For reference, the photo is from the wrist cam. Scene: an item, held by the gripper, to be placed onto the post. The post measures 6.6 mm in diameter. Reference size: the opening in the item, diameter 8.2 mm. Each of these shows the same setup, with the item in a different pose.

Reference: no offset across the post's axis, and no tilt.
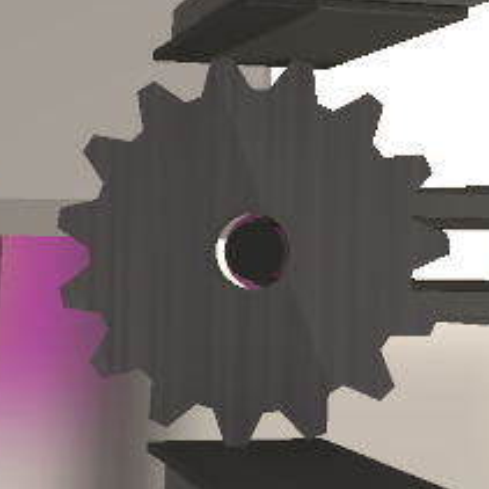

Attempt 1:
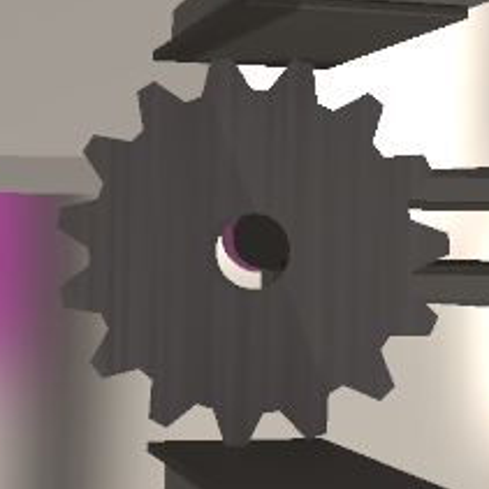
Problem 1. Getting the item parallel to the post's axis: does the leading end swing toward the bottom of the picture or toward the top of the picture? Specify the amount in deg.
2° up

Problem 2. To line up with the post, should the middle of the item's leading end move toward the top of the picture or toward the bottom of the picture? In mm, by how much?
1.4 mm up

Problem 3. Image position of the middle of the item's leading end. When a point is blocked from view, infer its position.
(253, 251)

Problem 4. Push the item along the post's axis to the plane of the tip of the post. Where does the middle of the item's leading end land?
(253, 250)

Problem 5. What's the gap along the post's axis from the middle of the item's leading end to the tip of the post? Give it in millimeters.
Can't tell exactly when looking along the axis: roughly 0 to 4 mm. A side view would help.

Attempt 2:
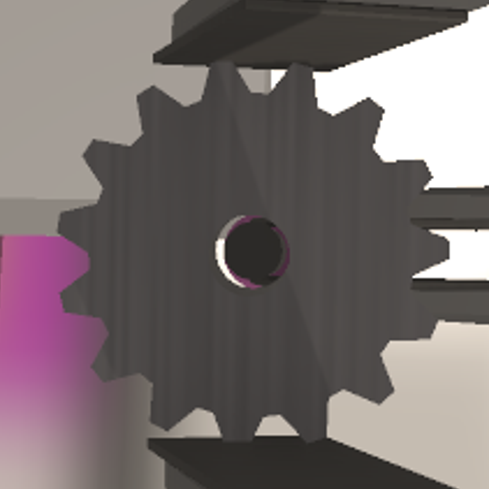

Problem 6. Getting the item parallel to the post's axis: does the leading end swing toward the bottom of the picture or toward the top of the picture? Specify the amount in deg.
3° down

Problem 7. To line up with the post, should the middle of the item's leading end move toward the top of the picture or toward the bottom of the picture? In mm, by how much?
0.0 mm

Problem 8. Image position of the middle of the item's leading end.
(253, 250)

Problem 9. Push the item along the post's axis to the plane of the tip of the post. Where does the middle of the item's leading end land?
(255, 250)

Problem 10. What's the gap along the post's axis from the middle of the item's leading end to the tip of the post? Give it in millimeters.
Can't tell exactly when looking along the axis: roughly 0 to 8 mm. A side view would help.

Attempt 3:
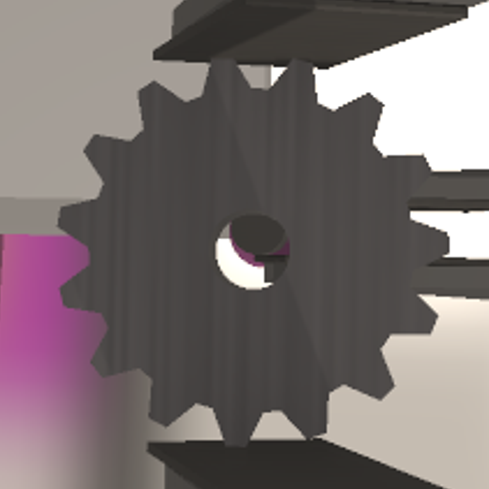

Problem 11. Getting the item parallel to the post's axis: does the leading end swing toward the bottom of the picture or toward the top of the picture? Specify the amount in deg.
0°

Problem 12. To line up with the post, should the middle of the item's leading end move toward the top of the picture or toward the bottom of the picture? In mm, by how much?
2.9 mm up

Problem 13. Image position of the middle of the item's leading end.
(253, 251)

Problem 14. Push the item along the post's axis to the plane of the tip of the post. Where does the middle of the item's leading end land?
(259, 251)

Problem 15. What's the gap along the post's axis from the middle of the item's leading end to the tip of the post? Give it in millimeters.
Can't tell exactly when looking along the axis: roughly 3 to 19 mm. A side view would help.

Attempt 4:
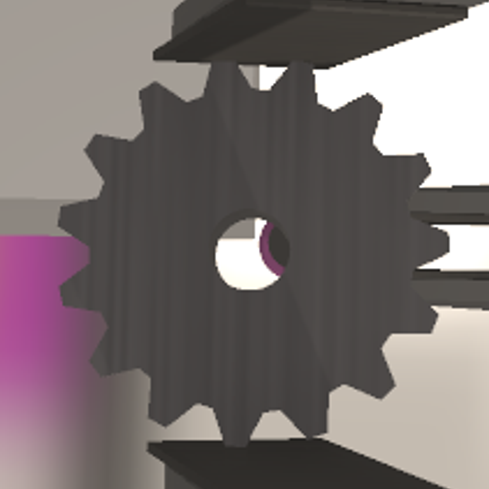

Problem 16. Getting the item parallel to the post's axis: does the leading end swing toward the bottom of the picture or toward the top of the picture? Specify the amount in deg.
4° up

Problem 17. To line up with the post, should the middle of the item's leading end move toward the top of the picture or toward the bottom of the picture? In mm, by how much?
1.6 mm up

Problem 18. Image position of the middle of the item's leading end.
(253, 256)

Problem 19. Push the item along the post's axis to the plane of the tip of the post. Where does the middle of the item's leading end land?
(258, 255)

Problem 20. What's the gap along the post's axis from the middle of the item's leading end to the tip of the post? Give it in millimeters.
Can't tell exactly when looking along the axis: roughly 6 to 23 mm. A side view would help.

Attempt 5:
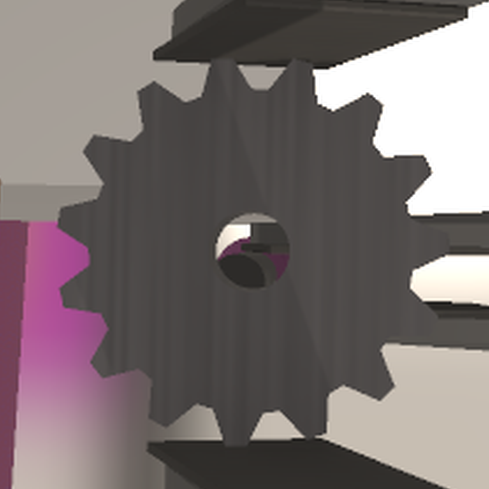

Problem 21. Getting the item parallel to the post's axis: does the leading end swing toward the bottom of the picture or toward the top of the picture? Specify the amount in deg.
1° up

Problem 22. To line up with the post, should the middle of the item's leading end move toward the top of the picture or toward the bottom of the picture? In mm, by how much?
3.7 mm down

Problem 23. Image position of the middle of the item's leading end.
(253, 251)

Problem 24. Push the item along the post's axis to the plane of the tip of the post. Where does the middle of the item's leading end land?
(257, 250)

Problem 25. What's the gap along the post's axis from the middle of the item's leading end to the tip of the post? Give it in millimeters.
Can't tell exactly when looking along the axis: roughly 0 to 9 mm. A side view would help.

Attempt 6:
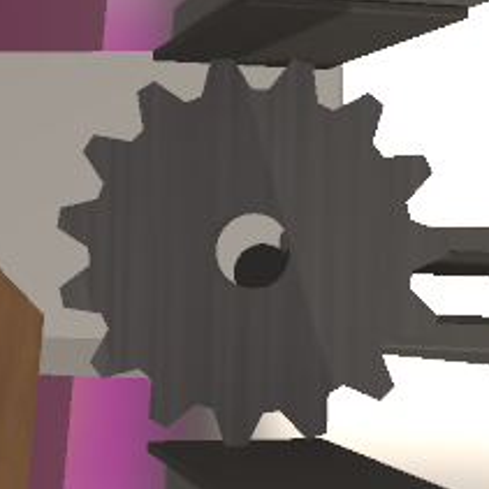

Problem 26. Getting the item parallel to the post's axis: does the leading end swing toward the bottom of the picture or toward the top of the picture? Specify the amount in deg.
7° down

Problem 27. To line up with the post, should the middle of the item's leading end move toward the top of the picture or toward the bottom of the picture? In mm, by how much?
1.9 mm down

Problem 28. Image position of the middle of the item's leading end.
(253, 251)

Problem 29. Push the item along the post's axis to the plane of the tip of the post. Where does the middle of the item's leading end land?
(257, 255)

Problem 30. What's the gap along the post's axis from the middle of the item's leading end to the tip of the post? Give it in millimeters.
Can't tell exactly when looking along the axis: roughly 0 to 8 mm. A side view would help.

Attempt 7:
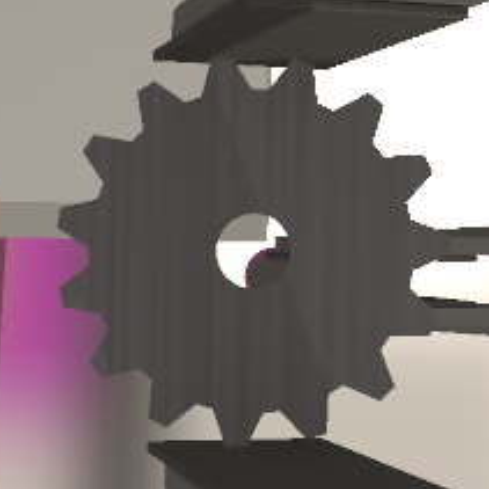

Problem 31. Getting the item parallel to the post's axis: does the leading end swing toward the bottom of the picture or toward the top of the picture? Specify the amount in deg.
0°

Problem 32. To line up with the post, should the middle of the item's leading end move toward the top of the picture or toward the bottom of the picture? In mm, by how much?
4.4 mm down

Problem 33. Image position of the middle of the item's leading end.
(253, 251)

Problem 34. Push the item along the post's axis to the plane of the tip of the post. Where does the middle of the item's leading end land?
(270, 251)

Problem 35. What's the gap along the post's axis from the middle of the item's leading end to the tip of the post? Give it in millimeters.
Can't tell exactly when looking along the axis: roughly 45 to 66 mm. A side view would help.
